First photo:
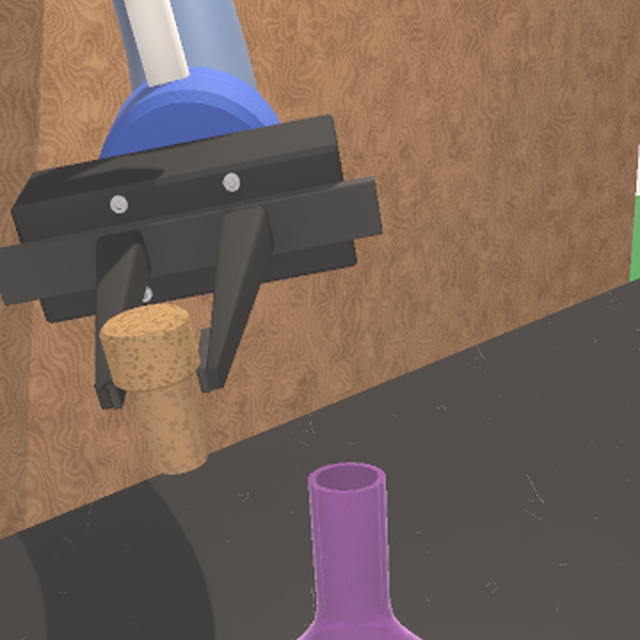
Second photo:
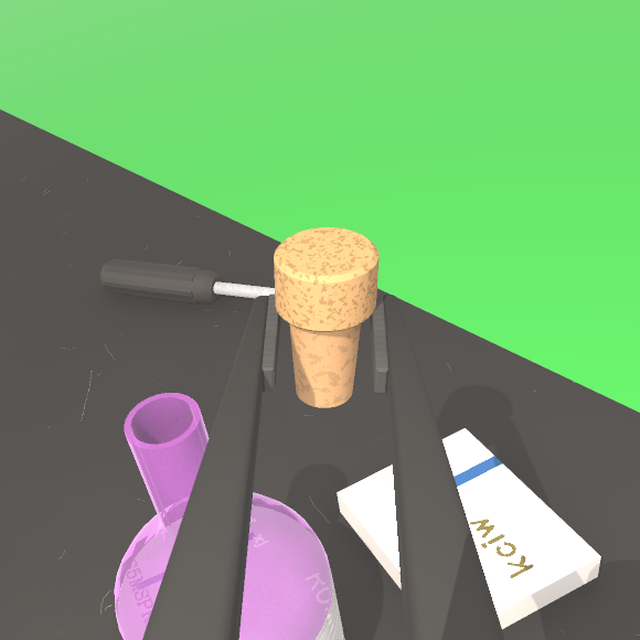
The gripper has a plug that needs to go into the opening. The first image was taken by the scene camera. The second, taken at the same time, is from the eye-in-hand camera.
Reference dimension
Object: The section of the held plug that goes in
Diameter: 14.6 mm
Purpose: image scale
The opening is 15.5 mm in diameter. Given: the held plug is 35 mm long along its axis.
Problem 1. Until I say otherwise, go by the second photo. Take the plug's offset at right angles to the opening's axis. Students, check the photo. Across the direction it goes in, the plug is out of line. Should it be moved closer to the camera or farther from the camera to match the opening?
Farther
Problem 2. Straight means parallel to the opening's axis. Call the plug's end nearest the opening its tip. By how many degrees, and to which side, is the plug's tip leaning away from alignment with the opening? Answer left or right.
8 degrees, left
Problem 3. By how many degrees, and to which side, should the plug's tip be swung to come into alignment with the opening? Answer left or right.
8 degrees, right
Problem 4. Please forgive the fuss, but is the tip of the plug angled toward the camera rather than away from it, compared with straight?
Yes
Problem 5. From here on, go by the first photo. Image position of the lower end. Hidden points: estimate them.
(182, 461)
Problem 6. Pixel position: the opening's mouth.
(346, 477)
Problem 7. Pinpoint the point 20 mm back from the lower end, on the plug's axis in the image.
(160, 384)
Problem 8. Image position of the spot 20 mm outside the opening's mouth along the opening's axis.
(342, 397)
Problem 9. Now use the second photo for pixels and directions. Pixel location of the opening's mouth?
(161, 420)
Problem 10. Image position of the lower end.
(324, 389)
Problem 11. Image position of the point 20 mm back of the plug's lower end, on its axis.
(325, 315)
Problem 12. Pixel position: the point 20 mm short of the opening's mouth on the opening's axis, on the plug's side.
(139, 358)
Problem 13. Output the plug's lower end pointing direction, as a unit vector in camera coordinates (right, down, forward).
[0.09, 0.76, 0.64]
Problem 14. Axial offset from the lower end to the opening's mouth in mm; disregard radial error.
6 mm
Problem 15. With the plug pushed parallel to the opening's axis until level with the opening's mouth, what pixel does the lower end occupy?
(327, 409)
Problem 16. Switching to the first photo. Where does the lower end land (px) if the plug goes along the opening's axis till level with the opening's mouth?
(185, 485)
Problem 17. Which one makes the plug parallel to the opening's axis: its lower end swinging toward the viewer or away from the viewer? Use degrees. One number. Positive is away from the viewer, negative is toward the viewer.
-4
